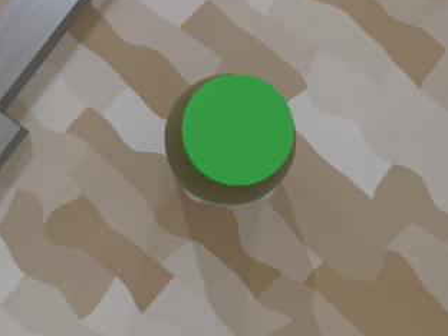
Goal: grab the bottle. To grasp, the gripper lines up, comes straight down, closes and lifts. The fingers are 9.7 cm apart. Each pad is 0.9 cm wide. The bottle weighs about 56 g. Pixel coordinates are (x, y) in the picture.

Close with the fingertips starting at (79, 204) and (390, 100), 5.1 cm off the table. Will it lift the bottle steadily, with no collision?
Yes.
